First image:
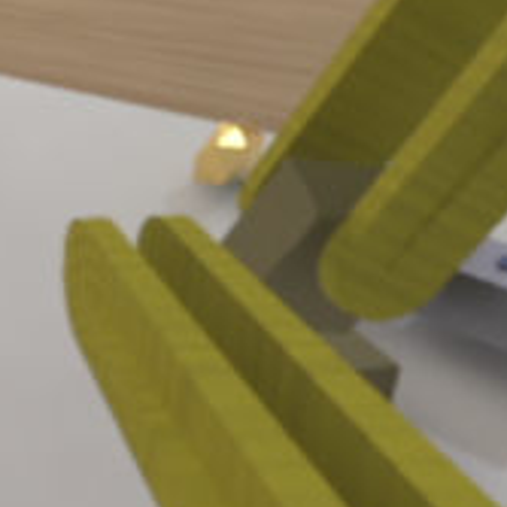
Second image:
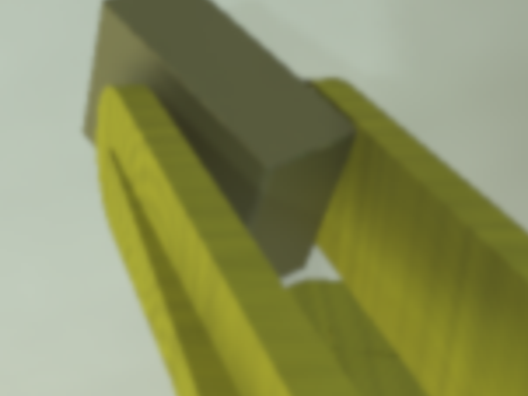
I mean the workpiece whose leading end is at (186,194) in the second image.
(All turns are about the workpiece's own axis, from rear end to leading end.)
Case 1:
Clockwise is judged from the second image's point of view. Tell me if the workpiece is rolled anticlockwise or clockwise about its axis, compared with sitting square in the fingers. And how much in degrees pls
23° anticlockwise
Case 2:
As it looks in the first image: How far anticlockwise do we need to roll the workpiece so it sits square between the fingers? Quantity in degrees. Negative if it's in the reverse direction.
23
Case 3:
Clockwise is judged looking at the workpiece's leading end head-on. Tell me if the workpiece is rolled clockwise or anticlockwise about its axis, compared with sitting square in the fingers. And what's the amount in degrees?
23° clockwise
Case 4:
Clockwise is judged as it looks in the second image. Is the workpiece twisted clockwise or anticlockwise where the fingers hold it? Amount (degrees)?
23° anticlockwise
